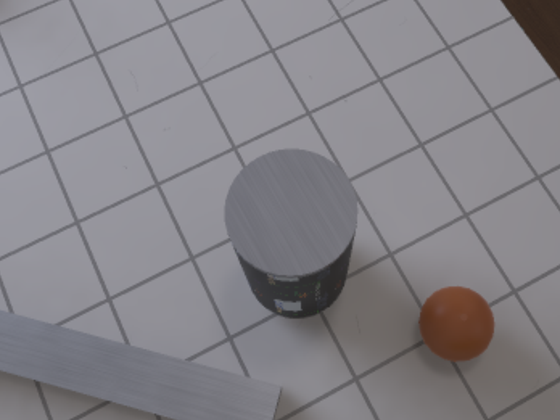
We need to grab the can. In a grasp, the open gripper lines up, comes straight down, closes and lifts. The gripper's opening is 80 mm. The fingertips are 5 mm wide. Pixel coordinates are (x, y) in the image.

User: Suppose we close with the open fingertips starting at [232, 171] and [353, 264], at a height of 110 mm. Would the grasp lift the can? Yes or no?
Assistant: Yes
